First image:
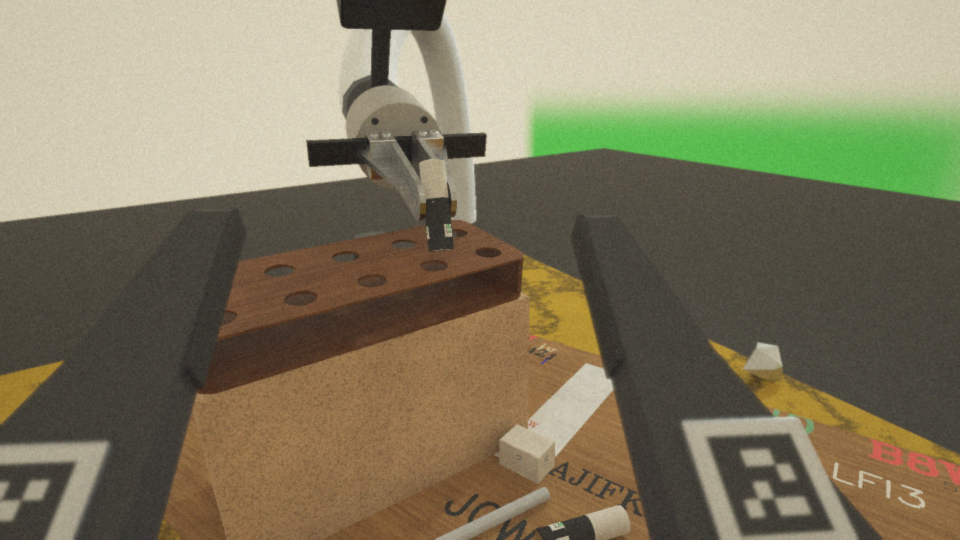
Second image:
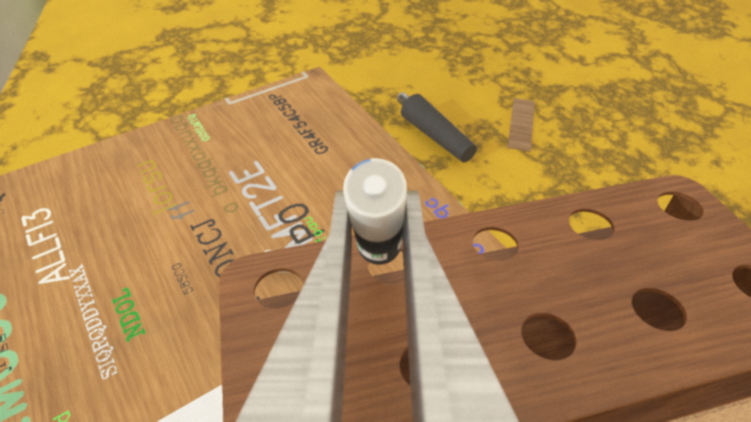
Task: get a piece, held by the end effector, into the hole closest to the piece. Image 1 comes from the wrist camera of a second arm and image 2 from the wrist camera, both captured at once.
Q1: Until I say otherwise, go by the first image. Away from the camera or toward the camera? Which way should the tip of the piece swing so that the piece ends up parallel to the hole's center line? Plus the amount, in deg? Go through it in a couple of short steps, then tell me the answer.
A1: If it were straight, the piece would be seen about 67° from end-on
It's seen about 93° from end-on
Its back end leans 93 - 67 = 26° away from the camera, so its tip points toward the camera
Answer: away, 26°
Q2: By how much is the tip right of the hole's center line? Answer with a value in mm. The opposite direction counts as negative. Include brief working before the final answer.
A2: Tip at (441, 250), hole at (434, 265)
Gap along the axis ≈ 9.2 mm
Pushed straight in, it lands at (441, 265)
Its miss has a component of 7.5 px right
Scale that way ≈ 1.77 px/mm
Offset = 7.5 / 1.77 = 4.2 mm
Answer: 4.2
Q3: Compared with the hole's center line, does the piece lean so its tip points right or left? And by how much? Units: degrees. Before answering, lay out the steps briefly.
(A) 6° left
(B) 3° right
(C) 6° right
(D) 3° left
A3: Tip at (441, 250)
50 mm back along its center line: (431, 161)
If it were straight, that would be at (441, 161)
The difference has a component of 9.4 px left
At about 1.86 px/mm, that's 9.4 / 1.86 = 5.1 mm
Its back end leans asin(5.1 / 50) = 6° that way, so its tip points right
Answer: C
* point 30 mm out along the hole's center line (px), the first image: (433, 215)
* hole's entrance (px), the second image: (391, 264)
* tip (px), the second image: (379, 243)
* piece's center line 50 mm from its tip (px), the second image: (375, 186)
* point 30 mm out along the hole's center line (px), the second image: (393, 199)
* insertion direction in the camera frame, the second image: [0.00, 0.72, 0.70]
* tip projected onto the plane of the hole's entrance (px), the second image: (379, 261)
